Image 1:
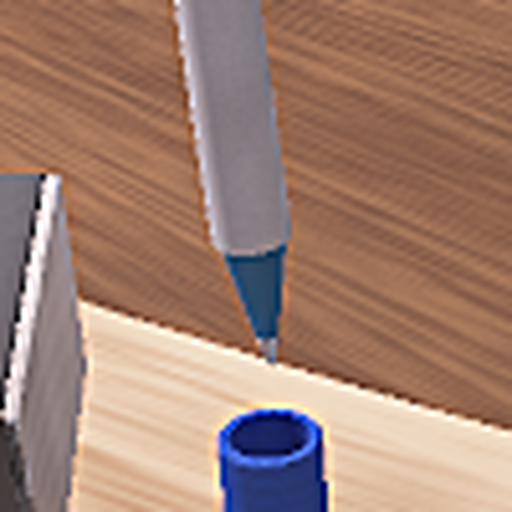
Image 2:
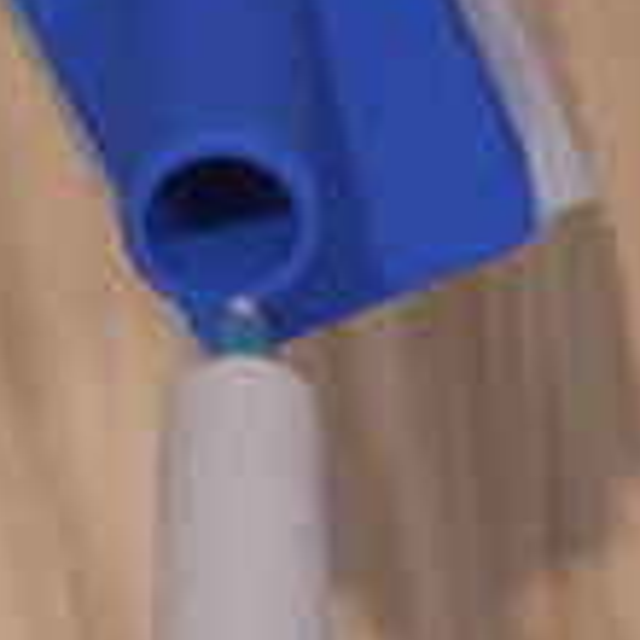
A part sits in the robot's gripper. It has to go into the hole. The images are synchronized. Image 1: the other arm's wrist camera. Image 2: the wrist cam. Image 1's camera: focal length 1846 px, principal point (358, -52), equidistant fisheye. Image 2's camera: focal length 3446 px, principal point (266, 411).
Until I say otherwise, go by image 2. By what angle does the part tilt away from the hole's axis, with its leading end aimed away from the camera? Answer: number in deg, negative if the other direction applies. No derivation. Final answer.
4
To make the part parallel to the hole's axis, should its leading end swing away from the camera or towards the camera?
Towards
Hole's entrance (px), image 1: (269, 435)
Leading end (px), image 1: (272, 365)
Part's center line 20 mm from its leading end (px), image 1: (251, 233)
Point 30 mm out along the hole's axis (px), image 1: (254, 245)
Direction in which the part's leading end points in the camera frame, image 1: [0.11, 0.95, 0.29]
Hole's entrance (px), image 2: (221, 225)
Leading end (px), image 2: (241, 302)
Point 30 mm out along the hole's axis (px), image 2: (226, 441)
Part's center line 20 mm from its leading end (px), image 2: (241, 432)
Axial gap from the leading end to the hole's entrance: 11.0 mm
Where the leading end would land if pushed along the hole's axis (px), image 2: (239, 228)
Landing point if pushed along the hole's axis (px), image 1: (277, 432)
